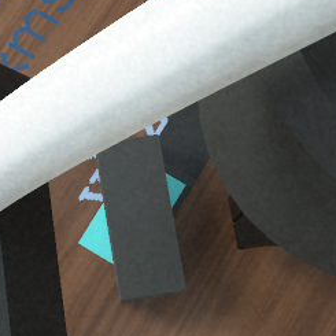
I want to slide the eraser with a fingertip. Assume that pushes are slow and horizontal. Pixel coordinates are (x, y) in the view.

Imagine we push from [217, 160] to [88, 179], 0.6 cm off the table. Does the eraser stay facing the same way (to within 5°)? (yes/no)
no
